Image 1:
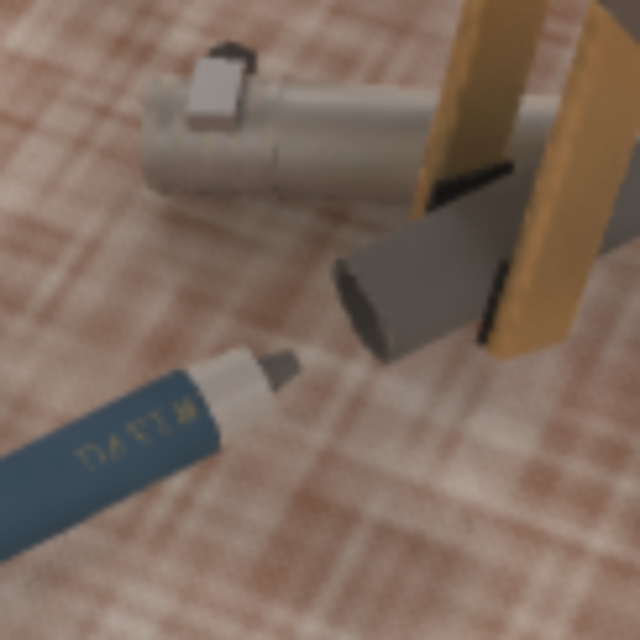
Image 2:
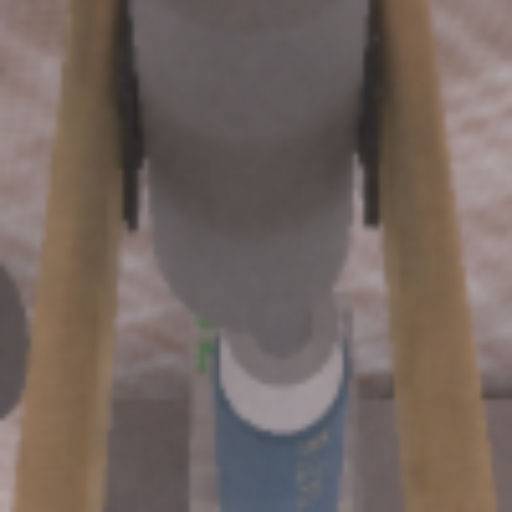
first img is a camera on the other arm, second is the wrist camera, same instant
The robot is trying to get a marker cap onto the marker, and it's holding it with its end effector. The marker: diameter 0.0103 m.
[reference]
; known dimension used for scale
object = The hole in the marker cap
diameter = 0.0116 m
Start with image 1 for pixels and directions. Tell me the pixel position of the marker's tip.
[295, 360]
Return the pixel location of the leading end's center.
[361, 313]
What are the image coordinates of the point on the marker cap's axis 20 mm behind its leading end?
[493, 246]
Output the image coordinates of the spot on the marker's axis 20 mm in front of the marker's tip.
[431, 291]
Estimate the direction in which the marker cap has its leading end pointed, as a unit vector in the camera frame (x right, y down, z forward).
[-0.87, 0.43, -0.23]
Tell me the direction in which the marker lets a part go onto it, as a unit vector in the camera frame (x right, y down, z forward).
[-0.87, 0.43, -0.23]
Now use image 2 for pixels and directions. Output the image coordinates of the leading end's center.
[251, 225]
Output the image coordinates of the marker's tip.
[282, 294]
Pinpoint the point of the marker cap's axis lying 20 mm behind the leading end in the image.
[250, 94]
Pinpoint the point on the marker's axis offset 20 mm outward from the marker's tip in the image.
[284, 177]
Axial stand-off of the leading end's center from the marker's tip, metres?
0.0109 m
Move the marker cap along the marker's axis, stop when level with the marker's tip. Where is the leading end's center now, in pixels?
[251, 286]
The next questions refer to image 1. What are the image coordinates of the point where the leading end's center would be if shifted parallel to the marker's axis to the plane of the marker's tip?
[286, 350]
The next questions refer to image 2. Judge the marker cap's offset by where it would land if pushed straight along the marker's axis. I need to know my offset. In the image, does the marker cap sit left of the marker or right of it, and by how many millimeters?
Left of it, 2.4 mm
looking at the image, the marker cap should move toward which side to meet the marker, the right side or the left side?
the right side
